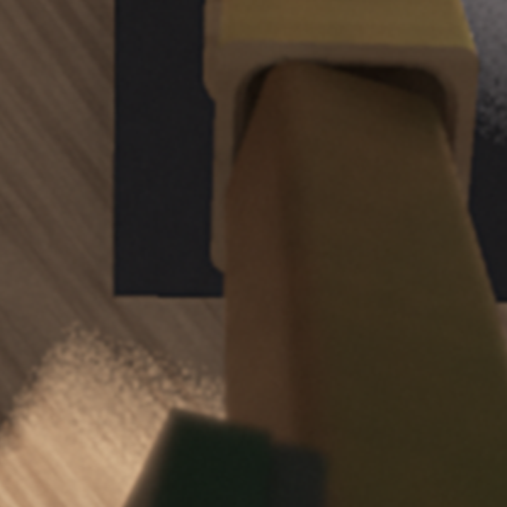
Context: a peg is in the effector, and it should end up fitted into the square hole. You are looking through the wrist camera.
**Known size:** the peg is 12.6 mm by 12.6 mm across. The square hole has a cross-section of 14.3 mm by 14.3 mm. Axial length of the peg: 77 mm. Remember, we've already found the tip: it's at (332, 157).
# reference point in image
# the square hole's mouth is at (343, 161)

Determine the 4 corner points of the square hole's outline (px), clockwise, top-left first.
(244, 64), (452, 71), (437, 253), (237, 249)
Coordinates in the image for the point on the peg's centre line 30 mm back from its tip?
(368, 415)
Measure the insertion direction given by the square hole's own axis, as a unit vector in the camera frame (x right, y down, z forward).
[-0.09, -0.33, 0.94]
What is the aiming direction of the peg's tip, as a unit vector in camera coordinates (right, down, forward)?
[-0.12, -0.33, 0.94]
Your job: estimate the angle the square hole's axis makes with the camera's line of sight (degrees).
27°
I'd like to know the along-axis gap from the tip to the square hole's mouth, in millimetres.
0.4 mm
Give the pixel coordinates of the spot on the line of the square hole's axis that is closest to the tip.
(343, 164)
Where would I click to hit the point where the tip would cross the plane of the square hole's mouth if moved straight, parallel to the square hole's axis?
(331, 154)
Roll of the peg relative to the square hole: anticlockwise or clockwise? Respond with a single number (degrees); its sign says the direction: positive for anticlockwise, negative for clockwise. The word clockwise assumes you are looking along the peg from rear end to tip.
-17
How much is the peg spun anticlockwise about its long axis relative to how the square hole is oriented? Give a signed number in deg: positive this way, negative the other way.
-17
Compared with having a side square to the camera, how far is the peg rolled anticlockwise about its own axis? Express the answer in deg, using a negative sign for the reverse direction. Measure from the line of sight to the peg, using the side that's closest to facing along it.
-27
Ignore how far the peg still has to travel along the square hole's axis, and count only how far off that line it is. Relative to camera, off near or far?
Near
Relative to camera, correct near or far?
Far
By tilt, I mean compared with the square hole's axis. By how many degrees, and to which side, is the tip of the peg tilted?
2° to the left
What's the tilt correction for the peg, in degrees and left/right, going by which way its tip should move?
2° right
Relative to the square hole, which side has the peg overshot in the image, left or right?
Left
